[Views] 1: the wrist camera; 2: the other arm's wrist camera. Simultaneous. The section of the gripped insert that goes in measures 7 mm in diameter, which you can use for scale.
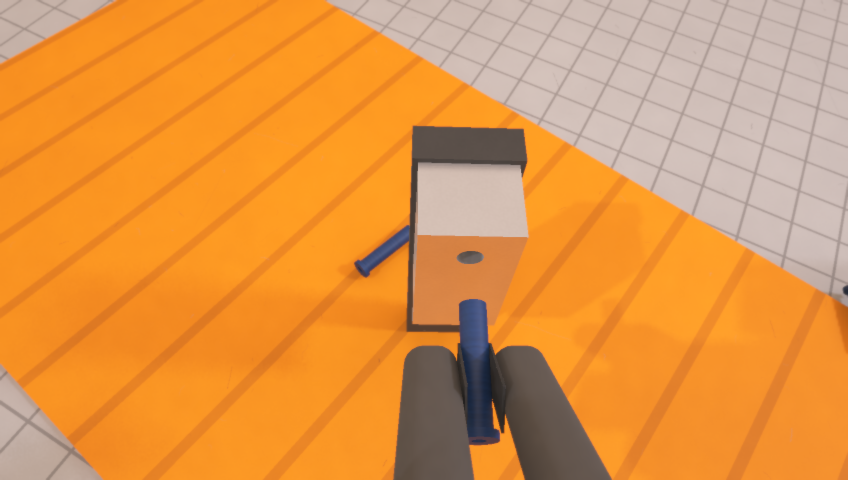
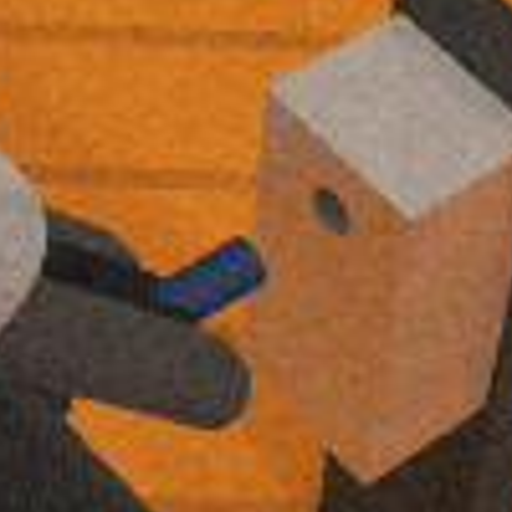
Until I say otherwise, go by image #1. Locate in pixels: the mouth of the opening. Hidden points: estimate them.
(470, 257)
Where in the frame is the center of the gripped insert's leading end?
(472, 304)
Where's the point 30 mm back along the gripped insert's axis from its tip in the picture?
(478, 427)
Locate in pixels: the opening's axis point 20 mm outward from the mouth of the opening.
(473, 328)
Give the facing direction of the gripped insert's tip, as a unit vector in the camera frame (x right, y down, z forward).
[0.00, -0.86, 0.52]
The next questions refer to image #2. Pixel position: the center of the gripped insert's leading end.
(248, 260)
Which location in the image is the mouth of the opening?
(331, 211)
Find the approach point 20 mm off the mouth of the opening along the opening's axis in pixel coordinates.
(209, 284)
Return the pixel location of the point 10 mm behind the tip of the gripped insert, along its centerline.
(186, 298)
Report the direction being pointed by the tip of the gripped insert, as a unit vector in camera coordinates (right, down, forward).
[0.75, -0.44, 0.49]
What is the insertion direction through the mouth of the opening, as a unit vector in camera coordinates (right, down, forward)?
[0.75, -0.44, 0.49]
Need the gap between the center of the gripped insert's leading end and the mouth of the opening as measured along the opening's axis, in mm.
13.6 mm
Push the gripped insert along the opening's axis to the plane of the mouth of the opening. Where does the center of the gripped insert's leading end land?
(331, 211)
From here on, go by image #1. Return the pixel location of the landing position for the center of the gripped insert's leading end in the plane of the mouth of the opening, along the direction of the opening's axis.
(470, 257)
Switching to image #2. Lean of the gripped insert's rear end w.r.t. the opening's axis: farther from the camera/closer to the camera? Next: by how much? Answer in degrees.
0°
